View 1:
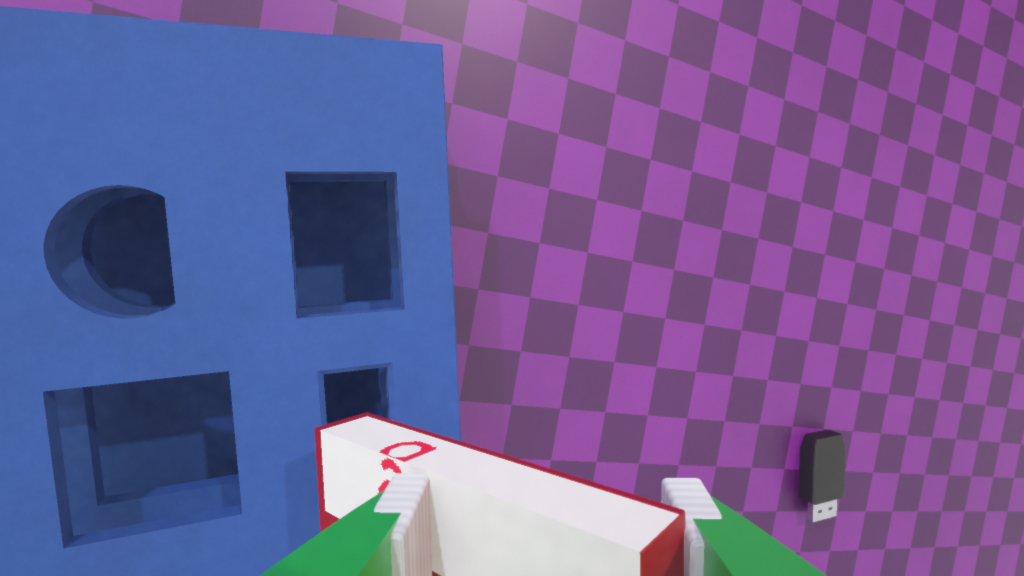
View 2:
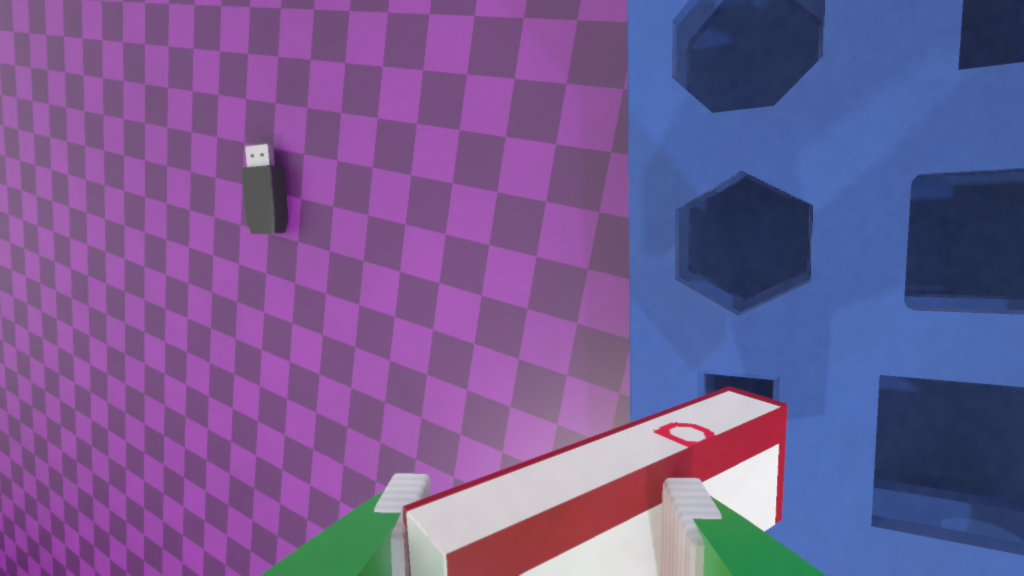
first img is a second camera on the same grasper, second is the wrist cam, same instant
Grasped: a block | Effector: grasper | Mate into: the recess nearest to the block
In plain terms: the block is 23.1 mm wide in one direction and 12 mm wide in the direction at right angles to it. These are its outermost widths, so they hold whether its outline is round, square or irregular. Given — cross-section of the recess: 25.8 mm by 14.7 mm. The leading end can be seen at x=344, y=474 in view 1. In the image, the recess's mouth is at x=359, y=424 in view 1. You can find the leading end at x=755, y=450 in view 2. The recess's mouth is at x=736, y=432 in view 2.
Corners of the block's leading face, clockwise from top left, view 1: x=313, y=427, x=366, y=412, x=371, y=517, x=320, y=541
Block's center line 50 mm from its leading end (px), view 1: x=534, y=562
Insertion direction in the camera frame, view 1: [-0.35, -0.09, 0.93]
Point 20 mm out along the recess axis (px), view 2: x=727, y=470
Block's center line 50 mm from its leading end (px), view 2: x=554, y=550
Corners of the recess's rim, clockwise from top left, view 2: x=703, y=374, x=773, y=381, x=770, y=492, x=702, y=479
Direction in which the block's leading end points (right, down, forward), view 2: [0.83, -0.12, 0.55]
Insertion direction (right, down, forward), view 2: [0.45, -0.14, 0.88]
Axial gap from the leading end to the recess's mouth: 0.0177 m
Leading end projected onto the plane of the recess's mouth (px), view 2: x=759, y=419
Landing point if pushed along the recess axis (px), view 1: x=339, y=443

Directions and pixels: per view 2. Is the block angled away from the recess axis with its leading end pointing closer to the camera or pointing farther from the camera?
Closer

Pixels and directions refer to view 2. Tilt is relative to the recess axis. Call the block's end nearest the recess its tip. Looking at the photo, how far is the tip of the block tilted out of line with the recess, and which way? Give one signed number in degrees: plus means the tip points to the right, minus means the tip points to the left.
28°

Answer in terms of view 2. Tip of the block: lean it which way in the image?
Left

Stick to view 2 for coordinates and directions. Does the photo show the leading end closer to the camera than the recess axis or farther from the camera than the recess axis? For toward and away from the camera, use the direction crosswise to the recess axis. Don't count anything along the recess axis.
Closer

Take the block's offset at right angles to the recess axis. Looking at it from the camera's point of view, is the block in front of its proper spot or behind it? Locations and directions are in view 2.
front

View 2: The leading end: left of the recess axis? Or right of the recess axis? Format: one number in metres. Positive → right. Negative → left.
0.0042

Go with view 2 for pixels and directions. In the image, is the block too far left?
No
